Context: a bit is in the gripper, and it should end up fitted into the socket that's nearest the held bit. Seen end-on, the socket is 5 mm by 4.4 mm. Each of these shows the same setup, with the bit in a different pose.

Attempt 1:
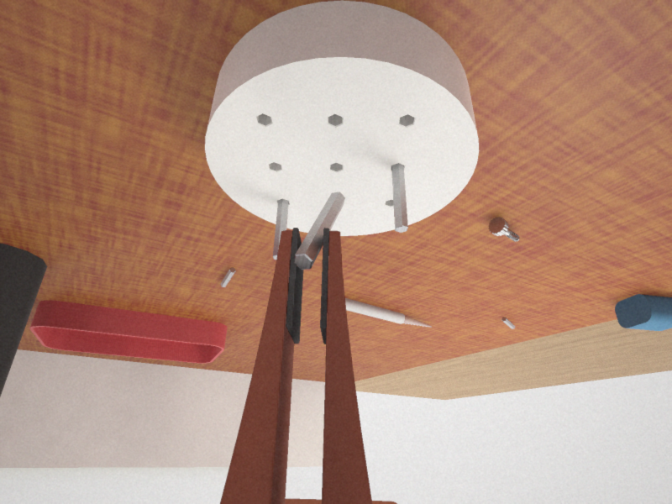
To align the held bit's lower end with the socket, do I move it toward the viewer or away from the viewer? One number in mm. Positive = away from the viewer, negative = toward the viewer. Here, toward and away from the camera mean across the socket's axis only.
0.0

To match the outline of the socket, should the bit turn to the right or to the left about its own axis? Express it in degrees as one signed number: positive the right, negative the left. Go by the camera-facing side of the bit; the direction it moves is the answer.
-10.4

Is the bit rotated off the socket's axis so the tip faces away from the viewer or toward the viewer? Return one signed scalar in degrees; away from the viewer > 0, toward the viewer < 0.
28.3
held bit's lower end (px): (337, 198)
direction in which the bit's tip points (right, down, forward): [0.24, -0.56, 0.80]

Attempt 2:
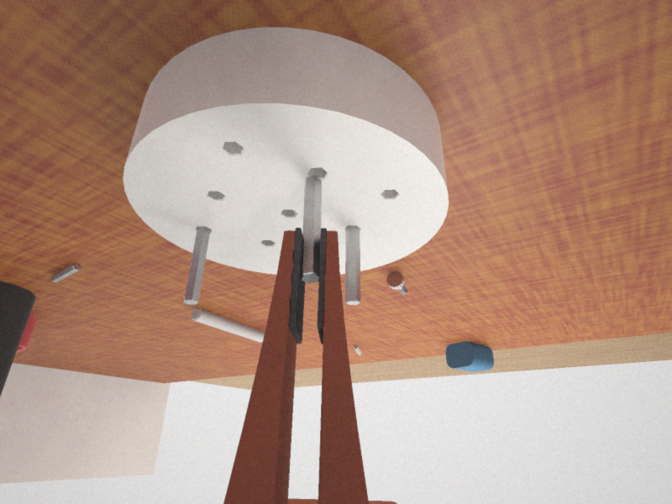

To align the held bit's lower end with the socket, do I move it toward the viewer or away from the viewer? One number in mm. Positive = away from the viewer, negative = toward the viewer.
-2.7

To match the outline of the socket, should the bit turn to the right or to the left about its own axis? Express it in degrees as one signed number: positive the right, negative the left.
9.9

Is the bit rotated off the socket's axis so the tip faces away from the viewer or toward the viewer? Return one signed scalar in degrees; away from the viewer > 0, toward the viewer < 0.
11.7
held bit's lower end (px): (313, 181)
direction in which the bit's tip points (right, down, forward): [-0.02, -0.80, 0.60]

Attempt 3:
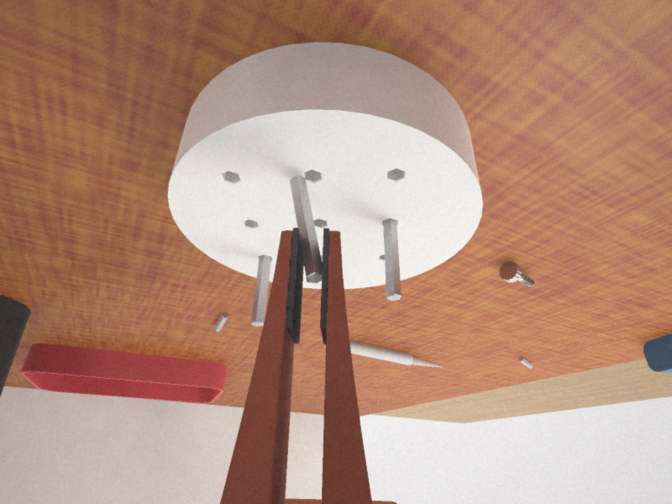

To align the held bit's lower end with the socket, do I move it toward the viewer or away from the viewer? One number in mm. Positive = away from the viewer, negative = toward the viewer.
-0.6

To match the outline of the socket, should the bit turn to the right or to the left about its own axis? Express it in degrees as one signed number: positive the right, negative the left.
-2.0

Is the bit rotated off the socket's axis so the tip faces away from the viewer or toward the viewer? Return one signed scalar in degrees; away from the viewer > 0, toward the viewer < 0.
7.7
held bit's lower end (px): (297, 181)
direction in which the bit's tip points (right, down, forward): [-0.19, -0.80, 0.57]
